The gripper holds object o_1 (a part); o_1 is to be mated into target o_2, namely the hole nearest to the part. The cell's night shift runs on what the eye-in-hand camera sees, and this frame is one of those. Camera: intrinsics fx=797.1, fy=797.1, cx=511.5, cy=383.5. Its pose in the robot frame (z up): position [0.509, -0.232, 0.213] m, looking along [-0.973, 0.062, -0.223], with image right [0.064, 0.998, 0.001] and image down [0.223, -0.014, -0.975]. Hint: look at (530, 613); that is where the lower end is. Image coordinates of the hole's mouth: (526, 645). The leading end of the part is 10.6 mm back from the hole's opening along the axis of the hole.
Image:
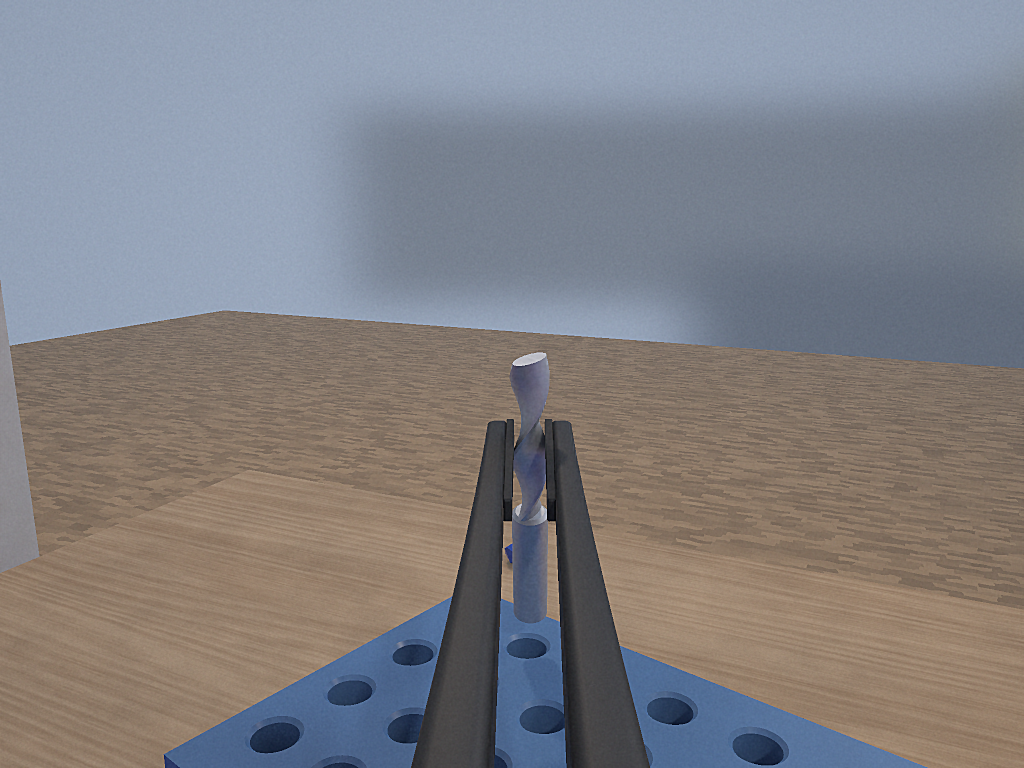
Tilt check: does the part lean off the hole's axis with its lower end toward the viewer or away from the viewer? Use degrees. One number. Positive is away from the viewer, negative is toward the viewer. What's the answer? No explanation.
17
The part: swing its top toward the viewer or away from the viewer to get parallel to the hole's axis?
away
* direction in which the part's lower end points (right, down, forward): [0.01, 0.87, 0.49]
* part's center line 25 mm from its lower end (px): (530, 535)
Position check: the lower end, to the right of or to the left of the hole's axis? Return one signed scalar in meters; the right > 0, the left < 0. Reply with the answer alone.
0.0009
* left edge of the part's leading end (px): (516, 613)
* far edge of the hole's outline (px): (526, 634)
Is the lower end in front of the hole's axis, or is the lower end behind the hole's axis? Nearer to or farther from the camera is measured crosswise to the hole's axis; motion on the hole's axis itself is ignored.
in front
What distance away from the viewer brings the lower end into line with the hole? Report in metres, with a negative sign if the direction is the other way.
0.0028
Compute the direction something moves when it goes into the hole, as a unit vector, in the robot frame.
[0.00, 0.00, -1.00]
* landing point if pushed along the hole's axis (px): (530, 651)
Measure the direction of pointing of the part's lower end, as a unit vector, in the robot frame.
[-0.28, 0.03, -0.96]
